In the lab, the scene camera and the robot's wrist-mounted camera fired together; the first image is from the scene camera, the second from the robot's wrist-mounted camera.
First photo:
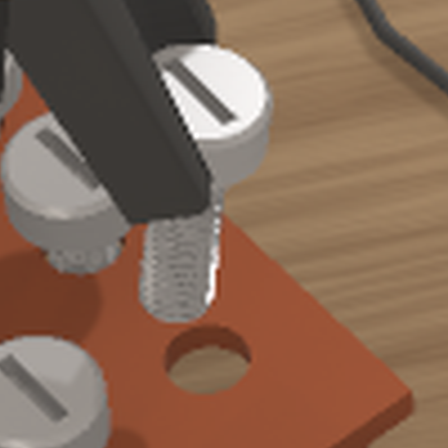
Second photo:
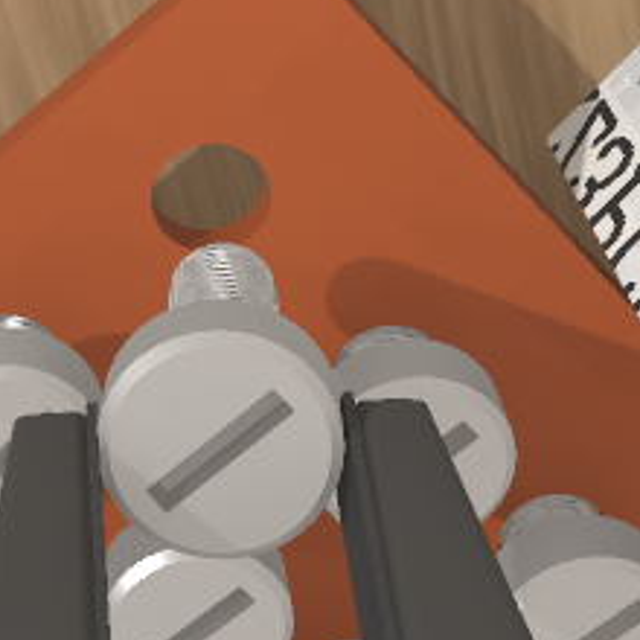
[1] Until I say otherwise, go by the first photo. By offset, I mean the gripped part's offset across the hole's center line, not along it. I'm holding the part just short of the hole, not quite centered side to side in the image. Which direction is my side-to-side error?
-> Leftward.

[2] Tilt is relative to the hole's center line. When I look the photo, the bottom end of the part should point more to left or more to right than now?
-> right

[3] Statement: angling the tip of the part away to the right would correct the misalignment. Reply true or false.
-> true

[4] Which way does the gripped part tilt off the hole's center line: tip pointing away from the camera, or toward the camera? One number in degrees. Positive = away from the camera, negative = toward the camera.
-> -4

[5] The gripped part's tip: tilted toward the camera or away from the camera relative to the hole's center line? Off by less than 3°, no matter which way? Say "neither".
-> toward
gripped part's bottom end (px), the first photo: (175, 297)
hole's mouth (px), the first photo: (206, 359)
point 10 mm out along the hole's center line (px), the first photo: (199, 302)
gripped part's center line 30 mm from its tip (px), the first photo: (198, 101)
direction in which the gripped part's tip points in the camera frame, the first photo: [-0.14, 0.65, 0.75]
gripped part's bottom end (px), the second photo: (223, 291)
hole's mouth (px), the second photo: (211, 198)
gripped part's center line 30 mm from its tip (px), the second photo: (219, 442)
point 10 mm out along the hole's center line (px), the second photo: (221, 255)
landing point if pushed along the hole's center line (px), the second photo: (211, 226)
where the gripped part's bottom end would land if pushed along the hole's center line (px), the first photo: (183, 359)
